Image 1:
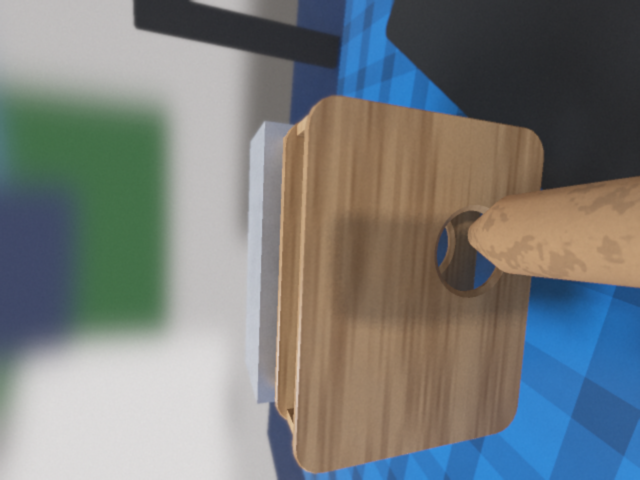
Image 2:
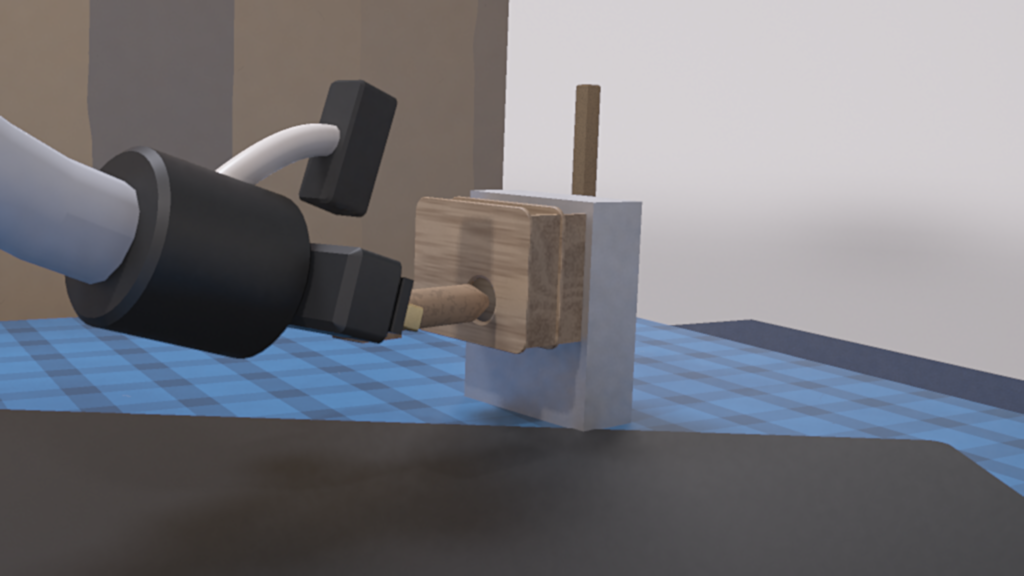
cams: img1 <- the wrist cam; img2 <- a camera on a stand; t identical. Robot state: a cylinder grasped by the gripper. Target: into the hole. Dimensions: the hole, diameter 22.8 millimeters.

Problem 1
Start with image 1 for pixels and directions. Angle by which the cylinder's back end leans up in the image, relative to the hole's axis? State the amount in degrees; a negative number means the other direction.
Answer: 5
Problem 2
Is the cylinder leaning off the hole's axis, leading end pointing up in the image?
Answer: no
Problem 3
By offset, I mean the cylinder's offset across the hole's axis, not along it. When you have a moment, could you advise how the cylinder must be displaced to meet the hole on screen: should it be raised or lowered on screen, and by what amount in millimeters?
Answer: Lowered, 4.8 mm
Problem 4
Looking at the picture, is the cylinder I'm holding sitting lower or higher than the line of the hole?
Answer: higher
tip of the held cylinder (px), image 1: (478, 234)
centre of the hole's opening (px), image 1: (473, 251)
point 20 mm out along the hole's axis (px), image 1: (541, 262)
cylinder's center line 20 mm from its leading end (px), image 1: (550, 233)
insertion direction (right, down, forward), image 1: [-0.33, -0.10, 0.94]
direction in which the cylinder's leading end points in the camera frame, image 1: [-0.34, -0.02, 0.94]
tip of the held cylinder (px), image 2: (484, 301)
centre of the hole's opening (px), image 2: (480, 300)
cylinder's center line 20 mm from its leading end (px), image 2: (455, 304)
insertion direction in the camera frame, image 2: [0.75, -0.06, 0.66]
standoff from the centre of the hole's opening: 1.4 mm
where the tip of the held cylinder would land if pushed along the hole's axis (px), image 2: (486, 301)
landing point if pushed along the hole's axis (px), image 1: (474, 234)
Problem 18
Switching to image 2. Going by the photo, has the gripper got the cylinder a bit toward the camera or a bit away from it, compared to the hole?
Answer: A bit toward the camera, 4.7 mm.
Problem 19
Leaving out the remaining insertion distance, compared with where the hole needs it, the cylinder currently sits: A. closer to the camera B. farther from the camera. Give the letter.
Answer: A
